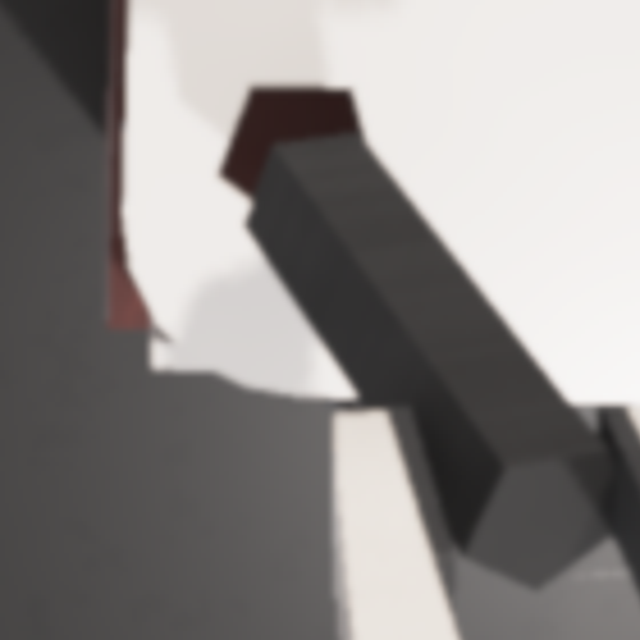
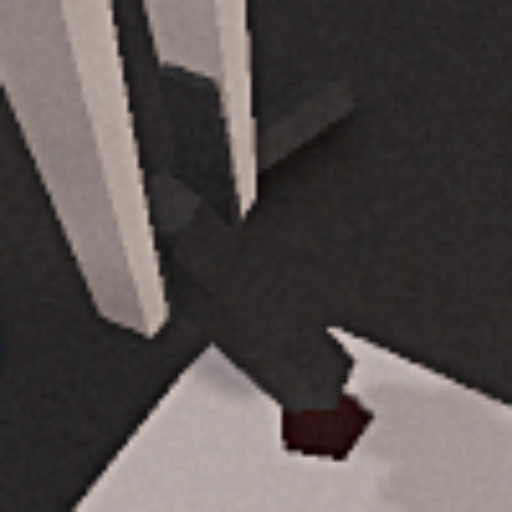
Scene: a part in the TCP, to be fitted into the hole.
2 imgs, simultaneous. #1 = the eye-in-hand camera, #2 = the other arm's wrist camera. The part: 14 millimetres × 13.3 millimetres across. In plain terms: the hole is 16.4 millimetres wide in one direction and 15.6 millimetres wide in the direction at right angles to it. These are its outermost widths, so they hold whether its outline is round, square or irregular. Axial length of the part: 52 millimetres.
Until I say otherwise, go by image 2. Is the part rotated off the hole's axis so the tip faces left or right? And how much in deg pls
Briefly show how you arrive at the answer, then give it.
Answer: Tip at (315, 375)
30 mm back along its center line: (228, 290)
If it were straight, that would be at (298, 255)
The difference has a component of 74.8 px left
At about 6.95 px/mm, that's 74.8 / 6.95 = 10.8 mm
Its rear end leans asin(10.8 / 30) = 21° that way, so its tip points right
So: Right, 21 degrees
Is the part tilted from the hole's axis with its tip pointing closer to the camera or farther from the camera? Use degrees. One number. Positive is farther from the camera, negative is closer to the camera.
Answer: 6
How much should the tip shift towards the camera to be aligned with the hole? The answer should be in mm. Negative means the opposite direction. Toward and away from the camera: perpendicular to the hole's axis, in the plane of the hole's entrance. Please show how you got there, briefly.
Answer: Image 2: tip at (315, 375), hole at (323, 420)
Image 1: tip at (312, 194), hole at (297, 154)
Let g be the gap along the axis, d the offset away from image 2's camera, and s the offset to the right in image 2
s ≈ -0.4 mm
In image 2 it looks 7.2 mm out along the axis: 0.56 g + 0.83 d = 7.2
In image 1 it looks 0.4 mm across the axis (right is positive): -0.93 d - 0.36 s = 0.4
Solving: g = 13.3 mm, d = -0.3 mm
So: -0.3
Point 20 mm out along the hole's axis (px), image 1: (313, 214)
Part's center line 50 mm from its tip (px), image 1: (538, 506)
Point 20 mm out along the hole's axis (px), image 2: (313, 348)
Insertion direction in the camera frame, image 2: [0.06, 0.63, 0.77]
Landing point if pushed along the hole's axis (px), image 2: (321, 422)
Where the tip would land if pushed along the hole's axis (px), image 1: (302, 155)
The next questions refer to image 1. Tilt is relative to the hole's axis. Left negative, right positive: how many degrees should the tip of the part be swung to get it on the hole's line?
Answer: 13°
